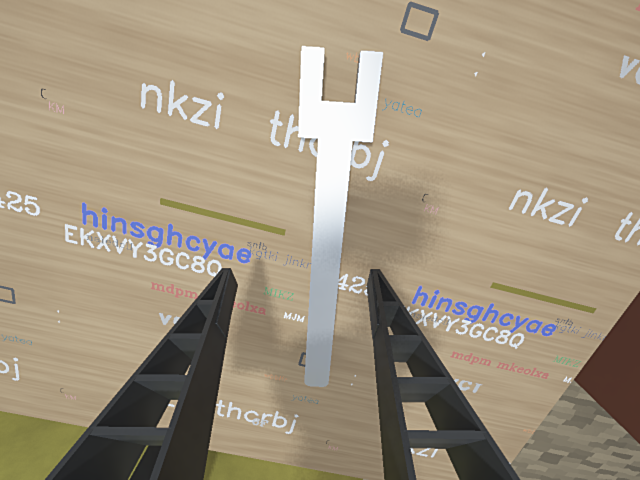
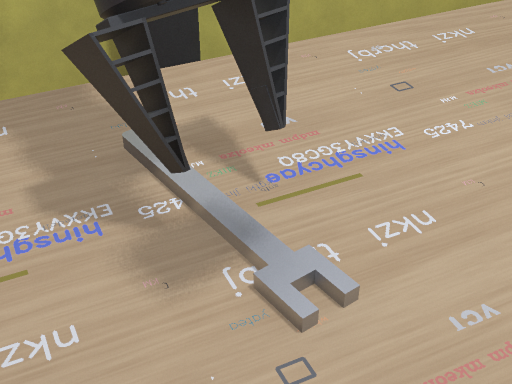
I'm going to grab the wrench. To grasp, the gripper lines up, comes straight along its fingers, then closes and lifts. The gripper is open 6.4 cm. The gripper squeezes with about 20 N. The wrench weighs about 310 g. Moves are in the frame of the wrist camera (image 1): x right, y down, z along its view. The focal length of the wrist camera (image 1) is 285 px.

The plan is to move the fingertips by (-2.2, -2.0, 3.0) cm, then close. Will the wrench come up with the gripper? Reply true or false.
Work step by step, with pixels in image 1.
Open fingertips: (211, 235) and (321, 236)
Their height above the table: 0.6 cm
Way in: a finger hits the wrench at (322, 254).
Answer: false

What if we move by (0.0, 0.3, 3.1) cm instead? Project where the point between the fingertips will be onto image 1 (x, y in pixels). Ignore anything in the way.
(304, 276)

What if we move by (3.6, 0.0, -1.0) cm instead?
(381, 280)

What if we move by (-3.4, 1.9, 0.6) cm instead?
(234, 313)

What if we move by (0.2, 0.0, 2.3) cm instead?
(307, 271)

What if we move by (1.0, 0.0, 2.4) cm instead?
(322, 271)
